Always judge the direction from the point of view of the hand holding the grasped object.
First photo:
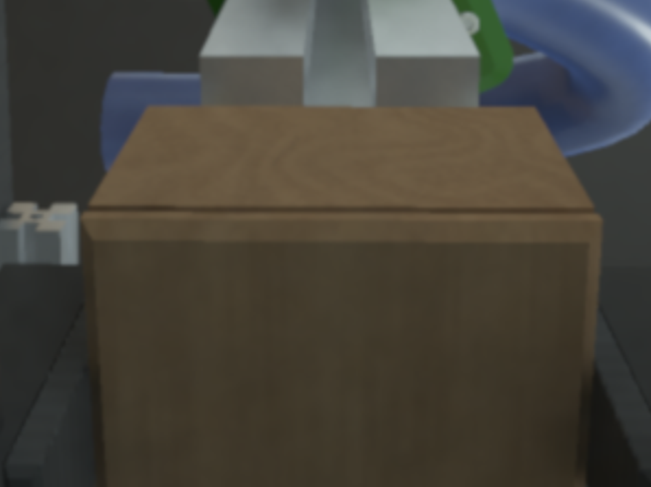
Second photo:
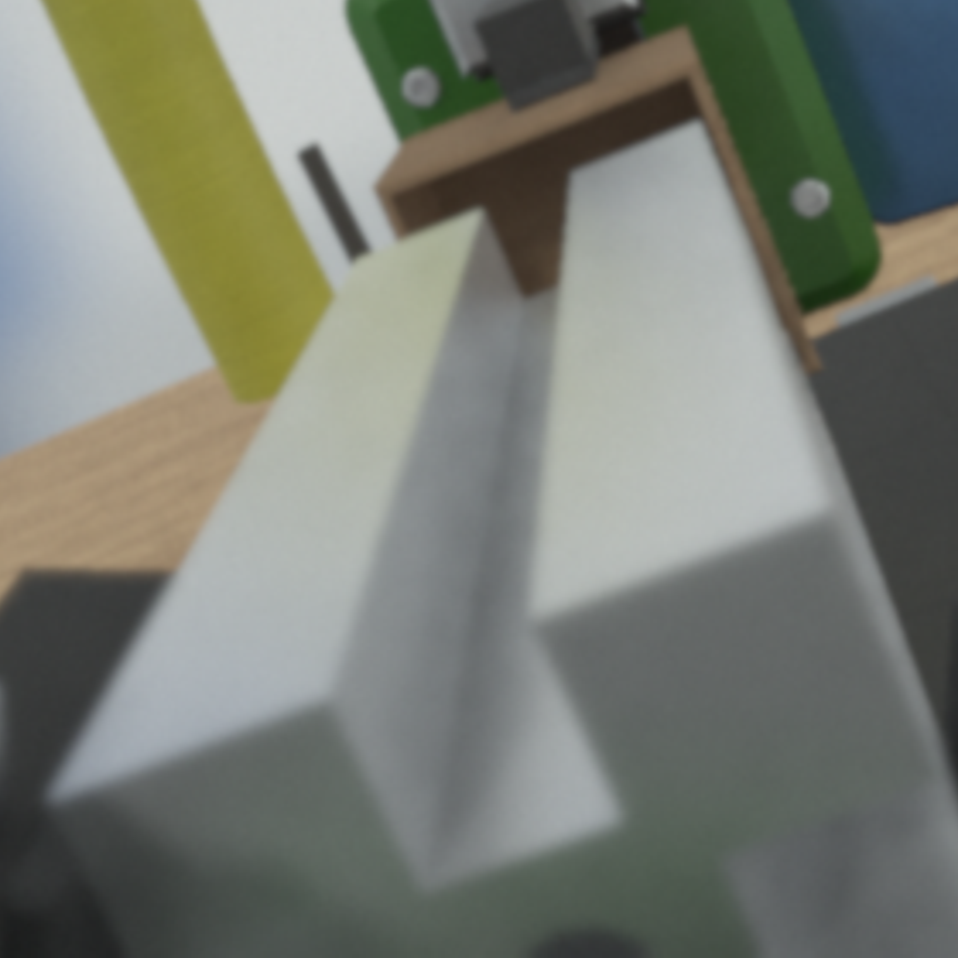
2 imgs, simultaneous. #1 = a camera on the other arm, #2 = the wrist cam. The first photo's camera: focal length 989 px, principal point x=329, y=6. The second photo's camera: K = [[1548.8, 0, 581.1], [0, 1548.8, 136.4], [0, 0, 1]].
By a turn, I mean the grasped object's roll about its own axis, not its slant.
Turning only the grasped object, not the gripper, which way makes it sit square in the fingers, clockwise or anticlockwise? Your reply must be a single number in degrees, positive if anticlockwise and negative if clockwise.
-24
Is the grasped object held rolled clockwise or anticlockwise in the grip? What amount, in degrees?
anticlockwise, 24°
